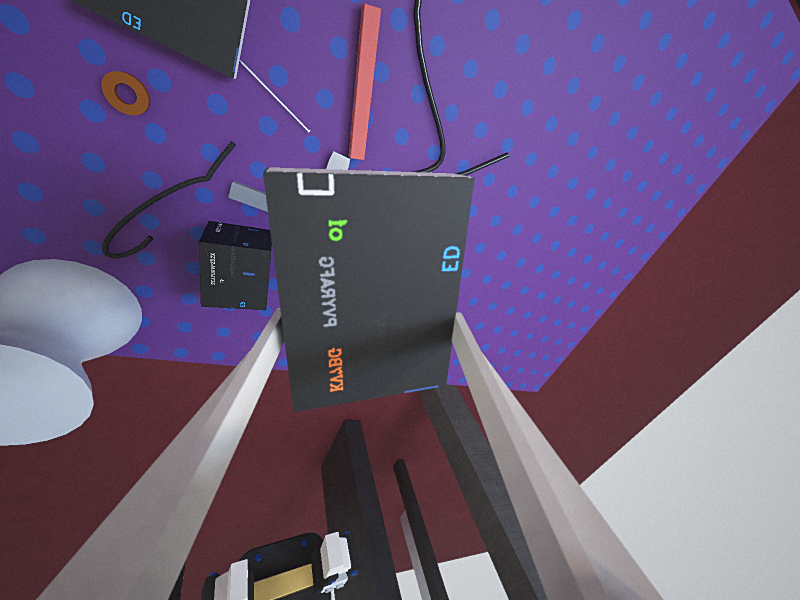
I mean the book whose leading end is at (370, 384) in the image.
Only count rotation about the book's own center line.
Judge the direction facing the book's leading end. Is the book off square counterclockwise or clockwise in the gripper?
clockwise

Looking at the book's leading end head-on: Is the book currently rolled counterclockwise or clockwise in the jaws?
clockwise

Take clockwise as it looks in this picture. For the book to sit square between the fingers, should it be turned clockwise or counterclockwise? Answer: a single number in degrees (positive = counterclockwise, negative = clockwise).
-13

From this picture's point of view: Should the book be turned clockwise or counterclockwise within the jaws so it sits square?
clockwise
